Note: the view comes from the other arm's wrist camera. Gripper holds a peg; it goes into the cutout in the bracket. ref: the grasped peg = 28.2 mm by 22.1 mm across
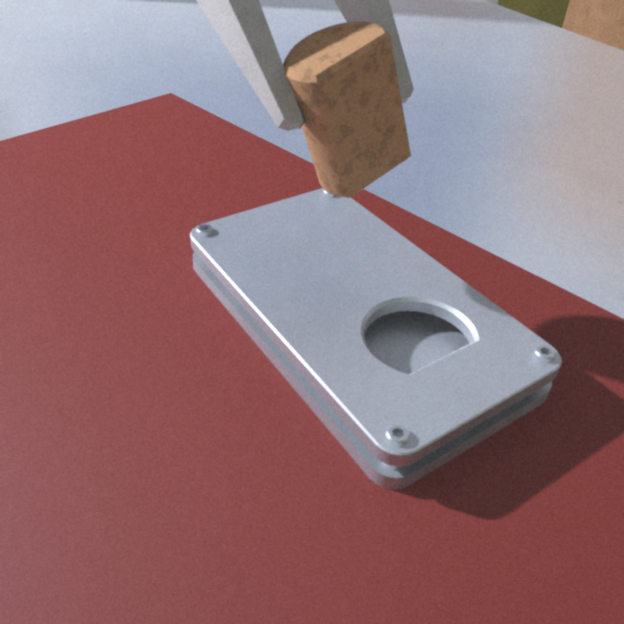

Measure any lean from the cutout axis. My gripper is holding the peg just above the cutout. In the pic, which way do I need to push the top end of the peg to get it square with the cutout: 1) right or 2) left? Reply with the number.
1

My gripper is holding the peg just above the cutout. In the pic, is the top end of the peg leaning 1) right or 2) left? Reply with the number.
2

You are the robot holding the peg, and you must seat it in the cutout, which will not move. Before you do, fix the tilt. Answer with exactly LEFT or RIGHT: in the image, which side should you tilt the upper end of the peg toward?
RIGHT

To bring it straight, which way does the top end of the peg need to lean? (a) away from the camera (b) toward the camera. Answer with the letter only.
a

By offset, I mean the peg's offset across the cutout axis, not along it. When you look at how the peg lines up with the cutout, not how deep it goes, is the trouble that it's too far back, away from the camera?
Yes

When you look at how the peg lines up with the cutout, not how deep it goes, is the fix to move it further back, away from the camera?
No

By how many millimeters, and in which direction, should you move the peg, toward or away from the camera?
33.2 mm toward the camera

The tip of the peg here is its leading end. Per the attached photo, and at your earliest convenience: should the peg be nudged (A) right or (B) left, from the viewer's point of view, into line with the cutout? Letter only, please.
A

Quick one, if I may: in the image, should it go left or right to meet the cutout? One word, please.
right

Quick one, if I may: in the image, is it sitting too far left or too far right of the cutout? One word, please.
left
